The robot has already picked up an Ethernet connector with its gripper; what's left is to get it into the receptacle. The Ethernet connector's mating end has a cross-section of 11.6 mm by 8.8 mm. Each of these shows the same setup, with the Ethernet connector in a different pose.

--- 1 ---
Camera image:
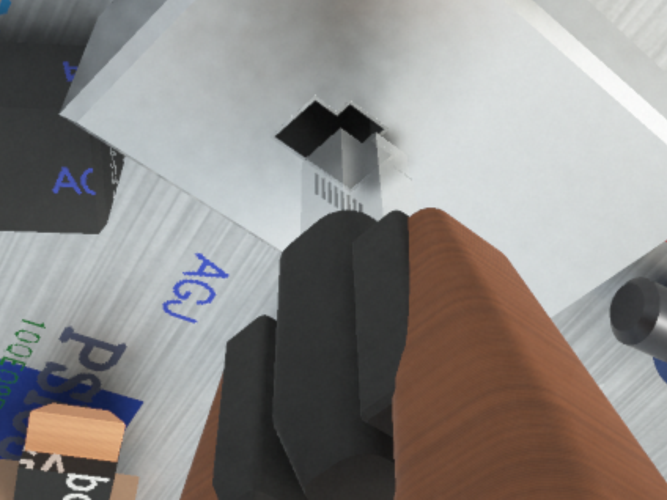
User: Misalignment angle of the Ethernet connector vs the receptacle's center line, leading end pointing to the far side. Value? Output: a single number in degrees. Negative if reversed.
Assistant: 0
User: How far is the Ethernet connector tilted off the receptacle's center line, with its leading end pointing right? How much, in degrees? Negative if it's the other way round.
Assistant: 0
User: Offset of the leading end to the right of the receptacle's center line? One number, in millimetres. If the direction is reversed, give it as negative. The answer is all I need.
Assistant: 3
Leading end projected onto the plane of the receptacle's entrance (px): [357, 163]

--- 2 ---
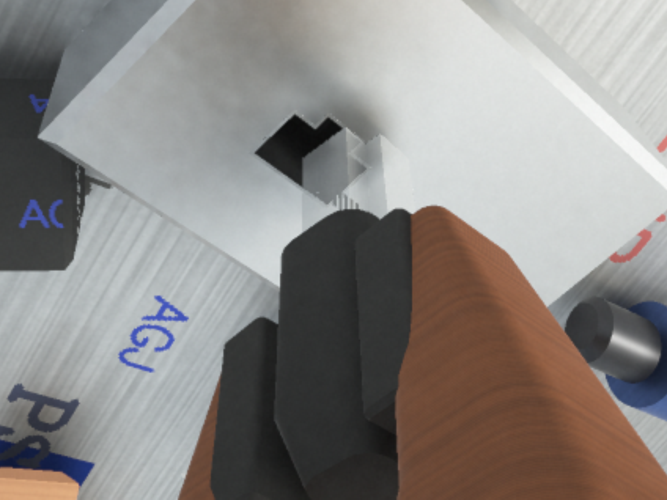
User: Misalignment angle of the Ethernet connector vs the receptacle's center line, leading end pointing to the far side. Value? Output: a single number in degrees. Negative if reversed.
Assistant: -4
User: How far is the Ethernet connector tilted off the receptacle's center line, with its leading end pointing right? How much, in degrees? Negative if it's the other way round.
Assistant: 7
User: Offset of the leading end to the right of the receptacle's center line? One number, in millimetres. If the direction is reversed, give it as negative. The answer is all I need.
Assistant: 5
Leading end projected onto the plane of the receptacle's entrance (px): [354, 154]

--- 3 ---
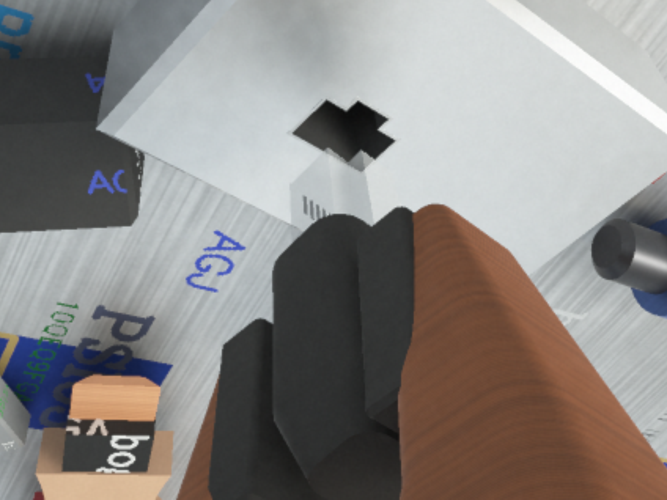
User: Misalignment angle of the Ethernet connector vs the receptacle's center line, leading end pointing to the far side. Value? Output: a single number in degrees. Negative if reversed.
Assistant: 11
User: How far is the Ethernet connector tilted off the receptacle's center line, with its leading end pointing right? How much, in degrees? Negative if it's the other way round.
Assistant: 0
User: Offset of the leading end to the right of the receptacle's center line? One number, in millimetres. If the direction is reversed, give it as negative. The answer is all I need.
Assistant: -1
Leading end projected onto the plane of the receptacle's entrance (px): [335, 126]

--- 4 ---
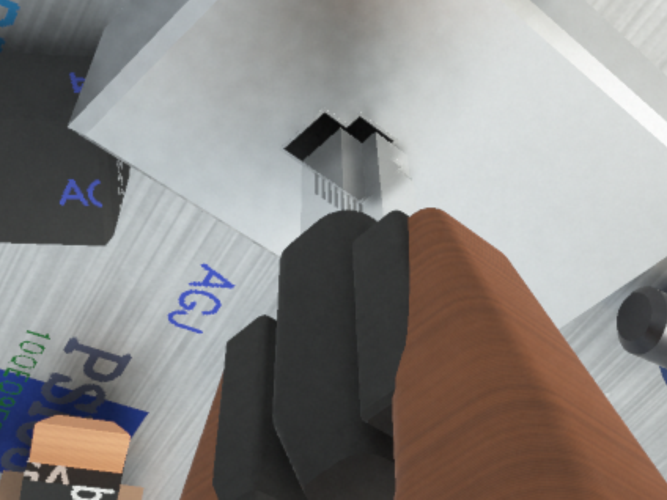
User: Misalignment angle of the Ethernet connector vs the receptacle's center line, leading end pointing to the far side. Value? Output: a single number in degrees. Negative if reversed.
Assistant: 0
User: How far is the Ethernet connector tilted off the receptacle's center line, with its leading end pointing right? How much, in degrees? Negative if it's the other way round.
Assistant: 0
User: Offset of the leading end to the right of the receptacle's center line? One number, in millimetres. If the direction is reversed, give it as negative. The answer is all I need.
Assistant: 2
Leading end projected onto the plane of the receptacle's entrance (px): [358, 168]

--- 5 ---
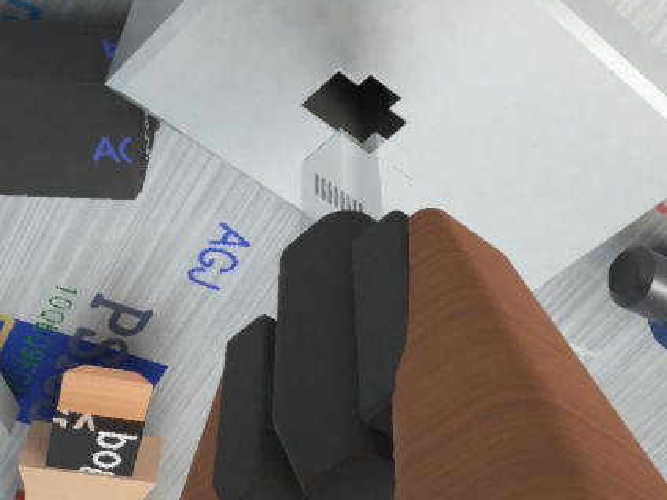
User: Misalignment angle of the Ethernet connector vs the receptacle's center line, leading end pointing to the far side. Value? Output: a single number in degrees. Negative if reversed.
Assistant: 0
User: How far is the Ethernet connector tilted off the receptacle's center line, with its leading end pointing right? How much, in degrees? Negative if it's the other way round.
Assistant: 0
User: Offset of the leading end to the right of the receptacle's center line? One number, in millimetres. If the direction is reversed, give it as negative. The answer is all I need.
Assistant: 0
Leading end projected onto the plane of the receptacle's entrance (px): [354, 113]

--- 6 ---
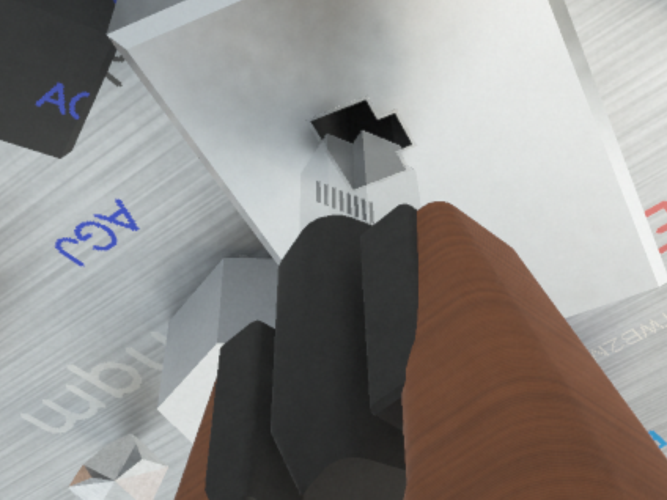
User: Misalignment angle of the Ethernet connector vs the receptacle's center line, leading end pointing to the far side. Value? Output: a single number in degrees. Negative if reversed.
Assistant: 2
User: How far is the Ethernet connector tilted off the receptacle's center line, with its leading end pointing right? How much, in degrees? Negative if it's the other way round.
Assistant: 1
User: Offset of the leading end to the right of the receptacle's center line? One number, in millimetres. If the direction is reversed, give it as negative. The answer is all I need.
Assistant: 0
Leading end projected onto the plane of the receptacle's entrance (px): [356, 156]

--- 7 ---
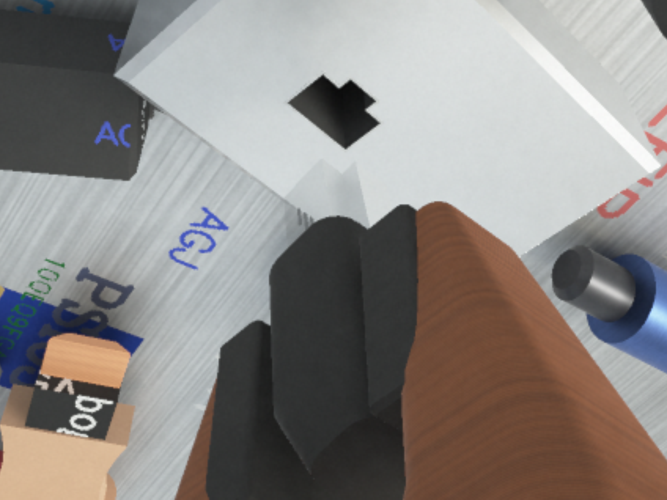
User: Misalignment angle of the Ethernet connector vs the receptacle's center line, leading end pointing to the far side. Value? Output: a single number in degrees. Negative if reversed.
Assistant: 11
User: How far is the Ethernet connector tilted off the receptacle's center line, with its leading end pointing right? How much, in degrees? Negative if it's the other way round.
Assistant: -4
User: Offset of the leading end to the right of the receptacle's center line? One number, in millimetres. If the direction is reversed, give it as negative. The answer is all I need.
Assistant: 0
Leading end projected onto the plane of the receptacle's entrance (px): [335, 89]

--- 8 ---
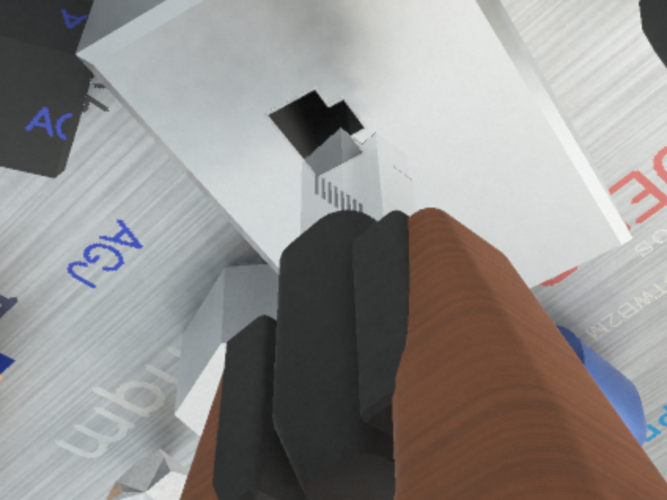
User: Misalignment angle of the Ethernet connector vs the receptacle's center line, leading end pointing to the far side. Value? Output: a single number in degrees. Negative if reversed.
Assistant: -2
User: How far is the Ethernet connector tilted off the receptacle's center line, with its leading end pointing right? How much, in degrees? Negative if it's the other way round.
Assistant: 3
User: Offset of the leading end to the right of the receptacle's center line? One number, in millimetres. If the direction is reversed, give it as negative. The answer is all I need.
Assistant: 5
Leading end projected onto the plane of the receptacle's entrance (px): [349, 112]
